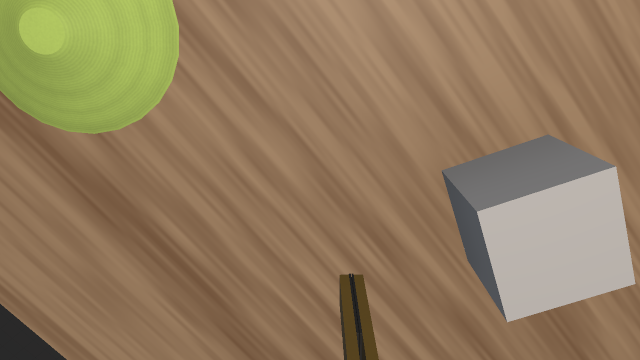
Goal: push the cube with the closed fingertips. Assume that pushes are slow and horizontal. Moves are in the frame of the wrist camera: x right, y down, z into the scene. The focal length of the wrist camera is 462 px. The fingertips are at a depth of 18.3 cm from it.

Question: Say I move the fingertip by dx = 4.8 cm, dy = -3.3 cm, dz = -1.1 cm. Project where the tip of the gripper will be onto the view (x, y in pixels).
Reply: [481, 206]

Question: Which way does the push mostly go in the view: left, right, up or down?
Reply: right

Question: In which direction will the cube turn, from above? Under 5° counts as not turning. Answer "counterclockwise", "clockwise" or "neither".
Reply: clockwise

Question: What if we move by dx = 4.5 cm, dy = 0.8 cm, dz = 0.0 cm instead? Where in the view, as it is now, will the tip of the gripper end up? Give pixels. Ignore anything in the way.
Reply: [463, 309]

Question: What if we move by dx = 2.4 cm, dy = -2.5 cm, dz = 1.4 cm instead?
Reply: [406, 222]
